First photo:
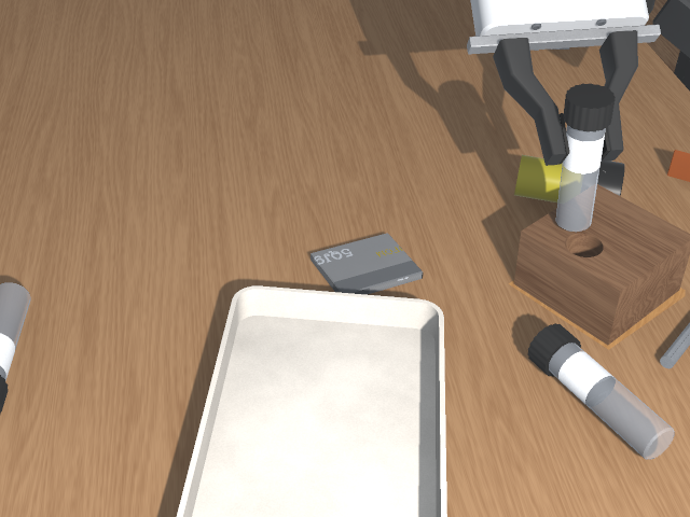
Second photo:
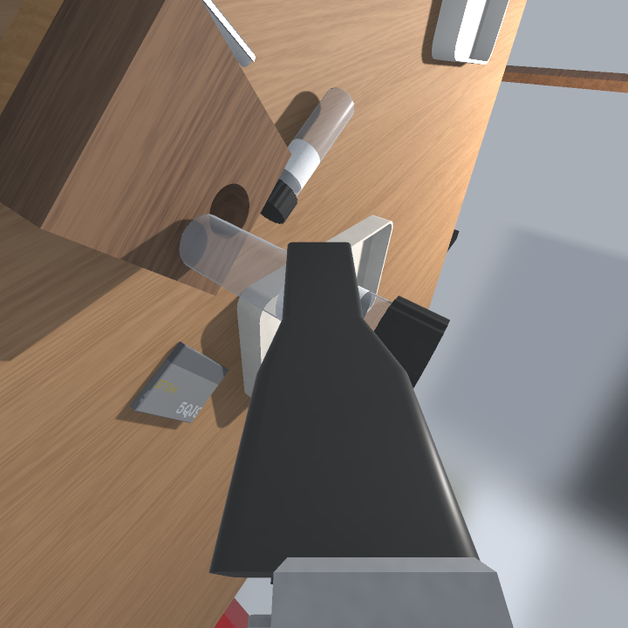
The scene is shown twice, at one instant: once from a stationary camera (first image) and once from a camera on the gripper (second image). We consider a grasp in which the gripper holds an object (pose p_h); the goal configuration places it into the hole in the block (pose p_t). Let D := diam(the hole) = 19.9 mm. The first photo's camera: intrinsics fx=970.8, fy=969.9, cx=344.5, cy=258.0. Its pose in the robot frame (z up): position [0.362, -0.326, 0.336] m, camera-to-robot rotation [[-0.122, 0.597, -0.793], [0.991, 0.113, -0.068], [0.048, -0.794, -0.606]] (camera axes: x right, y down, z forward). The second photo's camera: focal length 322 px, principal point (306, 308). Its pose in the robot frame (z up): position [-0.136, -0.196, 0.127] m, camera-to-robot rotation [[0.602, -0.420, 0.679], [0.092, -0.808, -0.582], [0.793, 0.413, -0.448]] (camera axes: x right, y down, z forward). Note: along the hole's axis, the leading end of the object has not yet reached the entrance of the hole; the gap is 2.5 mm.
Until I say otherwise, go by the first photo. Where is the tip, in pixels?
(573, 221)

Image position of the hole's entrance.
(584, 245)

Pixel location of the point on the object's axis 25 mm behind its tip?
(578, 184)

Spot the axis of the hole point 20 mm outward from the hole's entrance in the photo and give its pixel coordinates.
(589, 215)

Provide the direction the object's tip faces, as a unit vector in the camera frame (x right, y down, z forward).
[0.05, 0.76, 0.65]

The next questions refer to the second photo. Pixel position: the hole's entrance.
(230, 212)

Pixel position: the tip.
(200, 240)

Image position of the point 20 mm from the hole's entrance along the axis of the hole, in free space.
(274, 231)

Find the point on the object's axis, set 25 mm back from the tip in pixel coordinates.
(259, 272)

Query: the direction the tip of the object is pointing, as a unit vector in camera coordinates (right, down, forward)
[-0.82, -0.45, 0.35]

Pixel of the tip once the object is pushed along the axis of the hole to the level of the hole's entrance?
(195, 238)

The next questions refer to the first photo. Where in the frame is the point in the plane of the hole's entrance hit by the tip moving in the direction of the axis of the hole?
(572, 225)

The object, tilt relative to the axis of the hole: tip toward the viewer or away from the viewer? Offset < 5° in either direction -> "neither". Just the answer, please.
neither

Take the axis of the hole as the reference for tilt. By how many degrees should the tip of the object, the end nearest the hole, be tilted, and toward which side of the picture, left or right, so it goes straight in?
2° to the left

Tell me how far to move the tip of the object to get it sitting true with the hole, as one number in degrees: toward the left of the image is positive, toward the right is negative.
2°

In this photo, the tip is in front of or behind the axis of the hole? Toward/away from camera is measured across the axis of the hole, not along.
behind

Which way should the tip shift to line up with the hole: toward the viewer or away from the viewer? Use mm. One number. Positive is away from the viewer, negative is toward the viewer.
-15.1
